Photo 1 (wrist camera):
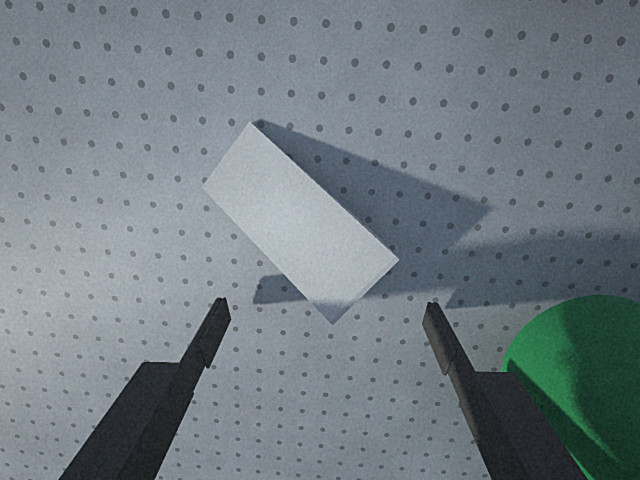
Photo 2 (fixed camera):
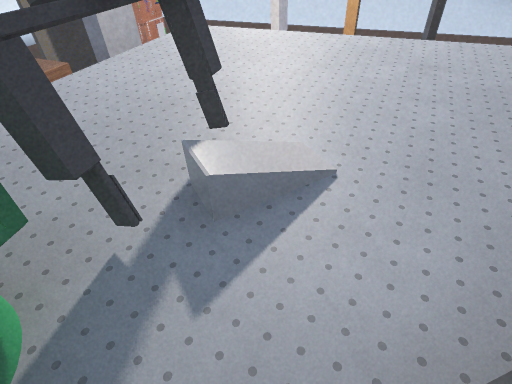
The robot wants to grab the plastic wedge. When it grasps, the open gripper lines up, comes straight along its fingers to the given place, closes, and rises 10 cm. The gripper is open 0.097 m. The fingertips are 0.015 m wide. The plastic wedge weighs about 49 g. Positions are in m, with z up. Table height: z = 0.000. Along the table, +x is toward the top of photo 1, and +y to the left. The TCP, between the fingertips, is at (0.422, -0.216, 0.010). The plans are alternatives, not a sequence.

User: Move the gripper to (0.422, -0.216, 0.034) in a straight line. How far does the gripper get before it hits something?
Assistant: All the way

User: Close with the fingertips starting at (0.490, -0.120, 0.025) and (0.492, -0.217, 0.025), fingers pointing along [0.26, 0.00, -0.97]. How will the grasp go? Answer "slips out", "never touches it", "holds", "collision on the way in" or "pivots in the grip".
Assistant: never touches it

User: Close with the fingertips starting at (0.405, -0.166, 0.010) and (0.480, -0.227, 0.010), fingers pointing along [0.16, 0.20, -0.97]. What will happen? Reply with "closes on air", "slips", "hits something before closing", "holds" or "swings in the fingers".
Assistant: holds

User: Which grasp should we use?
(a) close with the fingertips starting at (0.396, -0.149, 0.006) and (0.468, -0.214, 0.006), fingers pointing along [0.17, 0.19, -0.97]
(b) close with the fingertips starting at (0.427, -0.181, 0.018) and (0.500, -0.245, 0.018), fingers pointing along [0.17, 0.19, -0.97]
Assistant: (b)

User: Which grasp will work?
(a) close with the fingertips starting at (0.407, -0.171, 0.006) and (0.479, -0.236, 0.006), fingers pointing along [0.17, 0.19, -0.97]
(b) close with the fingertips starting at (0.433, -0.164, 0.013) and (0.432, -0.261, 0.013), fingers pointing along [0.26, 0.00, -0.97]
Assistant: (a)

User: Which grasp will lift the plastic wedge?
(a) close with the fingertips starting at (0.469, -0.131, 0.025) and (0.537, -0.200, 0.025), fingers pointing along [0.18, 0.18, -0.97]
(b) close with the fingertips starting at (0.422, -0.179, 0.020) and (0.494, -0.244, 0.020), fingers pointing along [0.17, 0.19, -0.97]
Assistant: (b)
